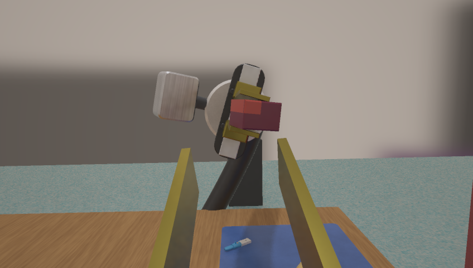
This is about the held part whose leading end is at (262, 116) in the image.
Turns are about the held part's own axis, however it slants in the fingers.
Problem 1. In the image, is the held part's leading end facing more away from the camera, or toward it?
toward
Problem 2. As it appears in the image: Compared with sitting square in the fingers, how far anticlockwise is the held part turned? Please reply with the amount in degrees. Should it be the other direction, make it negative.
10.6
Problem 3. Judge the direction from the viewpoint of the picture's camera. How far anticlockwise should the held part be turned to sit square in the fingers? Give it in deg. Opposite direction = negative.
-10.6
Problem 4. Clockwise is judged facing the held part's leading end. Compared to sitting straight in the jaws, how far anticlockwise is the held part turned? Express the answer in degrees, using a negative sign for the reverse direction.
10.6
